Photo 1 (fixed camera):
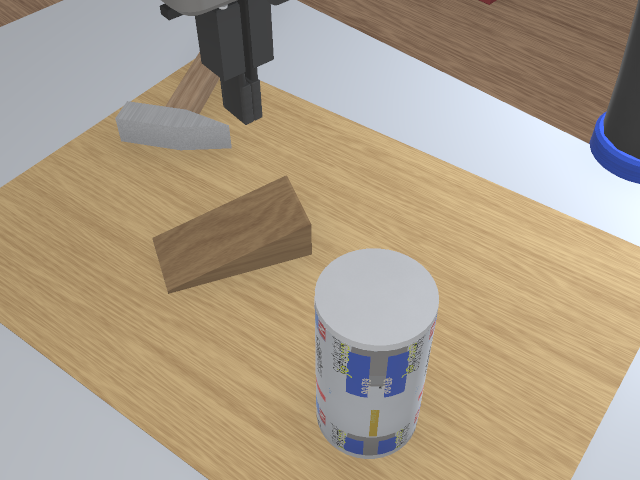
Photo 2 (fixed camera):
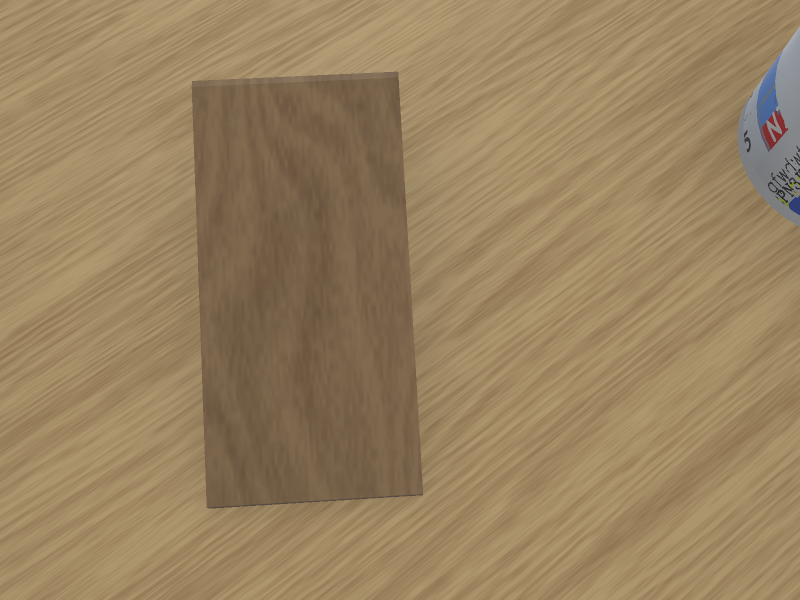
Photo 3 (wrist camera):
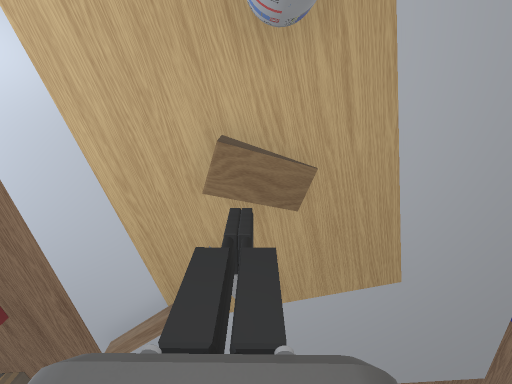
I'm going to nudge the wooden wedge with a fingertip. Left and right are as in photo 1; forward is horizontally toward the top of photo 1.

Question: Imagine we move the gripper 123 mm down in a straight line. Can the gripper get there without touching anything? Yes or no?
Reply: No
